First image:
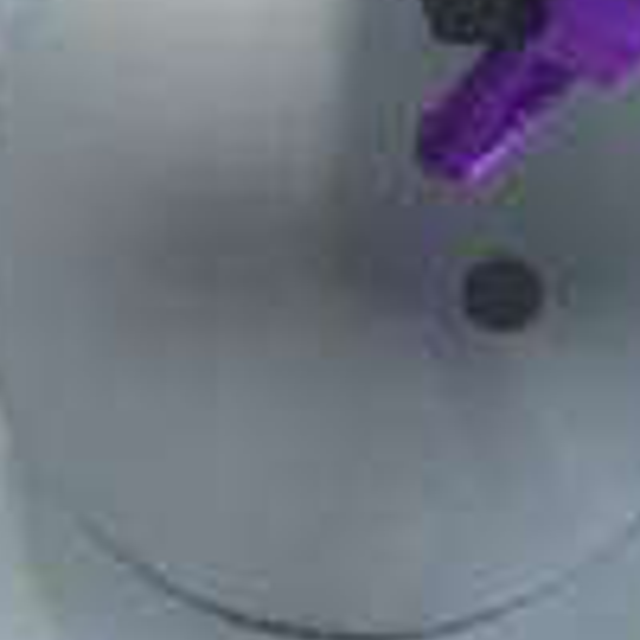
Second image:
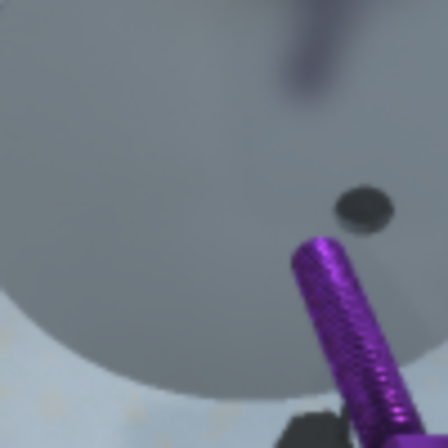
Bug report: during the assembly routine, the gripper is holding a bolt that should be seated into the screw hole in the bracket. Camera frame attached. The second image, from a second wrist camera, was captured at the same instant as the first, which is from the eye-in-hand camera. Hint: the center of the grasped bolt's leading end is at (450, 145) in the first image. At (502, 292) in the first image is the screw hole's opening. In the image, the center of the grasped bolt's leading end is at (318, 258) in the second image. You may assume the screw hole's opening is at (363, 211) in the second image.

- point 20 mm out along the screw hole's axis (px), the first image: (519, 251)
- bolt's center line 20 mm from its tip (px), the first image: (507, 87)
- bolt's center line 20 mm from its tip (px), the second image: (355, 348)
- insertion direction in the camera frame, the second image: [-0.09, -0.57, 0.82]
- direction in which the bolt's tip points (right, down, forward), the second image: [-0.28, -0.54, 0.79]
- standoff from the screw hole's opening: 24.4 mm
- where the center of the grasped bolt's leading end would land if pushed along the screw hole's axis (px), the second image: (311, 163)
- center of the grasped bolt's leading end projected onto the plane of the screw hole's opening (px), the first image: (437, 206)
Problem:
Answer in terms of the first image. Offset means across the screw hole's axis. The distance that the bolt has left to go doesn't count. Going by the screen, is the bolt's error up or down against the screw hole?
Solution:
The error is up on the screen.
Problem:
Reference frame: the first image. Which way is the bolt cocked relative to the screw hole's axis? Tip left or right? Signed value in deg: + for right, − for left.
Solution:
-11
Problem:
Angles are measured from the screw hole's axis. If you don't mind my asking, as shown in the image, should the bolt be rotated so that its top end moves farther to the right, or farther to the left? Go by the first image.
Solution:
Its top end should move 11° farther to the left.
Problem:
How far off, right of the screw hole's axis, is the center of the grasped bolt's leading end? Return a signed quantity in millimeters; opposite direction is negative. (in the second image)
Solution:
-7.3
